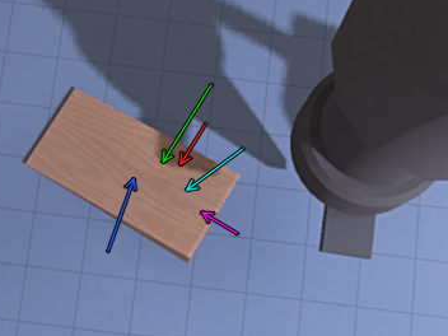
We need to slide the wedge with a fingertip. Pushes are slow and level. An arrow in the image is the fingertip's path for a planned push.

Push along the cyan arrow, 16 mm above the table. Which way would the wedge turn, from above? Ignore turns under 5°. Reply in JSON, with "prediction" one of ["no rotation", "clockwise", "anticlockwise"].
{"prediction": "clockwise"}
